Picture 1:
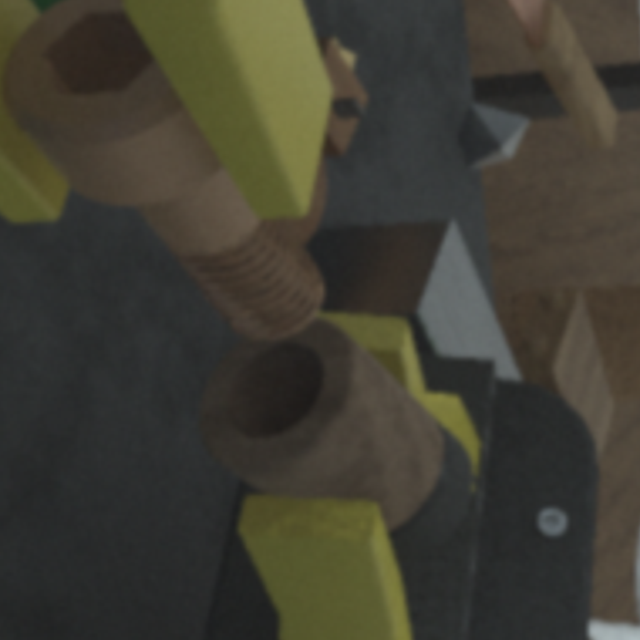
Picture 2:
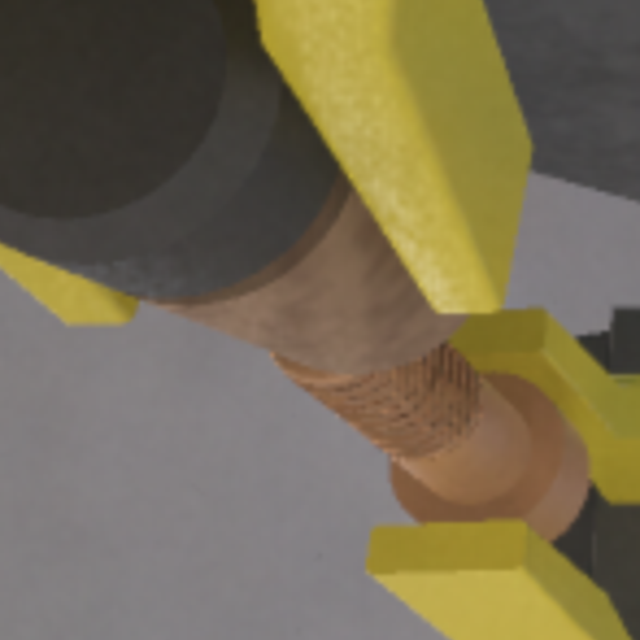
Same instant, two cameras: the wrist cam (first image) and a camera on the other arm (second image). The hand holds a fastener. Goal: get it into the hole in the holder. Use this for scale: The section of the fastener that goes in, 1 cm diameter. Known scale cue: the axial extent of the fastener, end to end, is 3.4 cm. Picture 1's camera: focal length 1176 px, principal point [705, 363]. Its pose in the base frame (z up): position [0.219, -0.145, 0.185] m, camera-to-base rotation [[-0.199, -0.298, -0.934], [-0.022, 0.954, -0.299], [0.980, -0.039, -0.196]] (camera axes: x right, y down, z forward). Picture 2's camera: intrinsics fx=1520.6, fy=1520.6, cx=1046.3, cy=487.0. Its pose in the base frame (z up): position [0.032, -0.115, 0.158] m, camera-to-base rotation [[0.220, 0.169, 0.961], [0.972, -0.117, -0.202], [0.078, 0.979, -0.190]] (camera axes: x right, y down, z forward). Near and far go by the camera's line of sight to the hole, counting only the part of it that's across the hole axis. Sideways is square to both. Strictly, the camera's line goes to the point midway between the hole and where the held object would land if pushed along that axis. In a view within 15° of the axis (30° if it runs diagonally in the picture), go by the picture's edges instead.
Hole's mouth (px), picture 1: [275, 389]
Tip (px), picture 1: [274, 299]
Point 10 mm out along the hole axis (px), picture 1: [214, 340]
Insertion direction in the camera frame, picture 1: [0.26, 0.47, 0.84]
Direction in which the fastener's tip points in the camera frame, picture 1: [0.04, 0.47, 0.88]
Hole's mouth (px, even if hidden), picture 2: [364, 243]
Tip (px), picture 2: [330, 319]
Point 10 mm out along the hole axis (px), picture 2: [428, 281]
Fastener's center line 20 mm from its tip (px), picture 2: [447, 425]
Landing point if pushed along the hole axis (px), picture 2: [277, 294]
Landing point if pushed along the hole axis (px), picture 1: [314, 335]
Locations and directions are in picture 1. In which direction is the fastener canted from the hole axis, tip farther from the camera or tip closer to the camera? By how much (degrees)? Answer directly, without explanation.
11 deg farther
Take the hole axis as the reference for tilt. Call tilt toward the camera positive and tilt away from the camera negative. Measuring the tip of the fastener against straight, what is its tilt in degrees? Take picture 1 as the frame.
-11°
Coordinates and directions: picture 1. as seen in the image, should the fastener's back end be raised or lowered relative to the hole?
it should be lowered.
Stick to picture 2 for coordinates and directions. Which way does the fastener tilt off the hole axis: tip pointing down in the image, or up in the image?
Up
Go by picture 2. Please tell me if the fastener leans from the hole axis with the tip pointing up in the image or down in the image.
Up
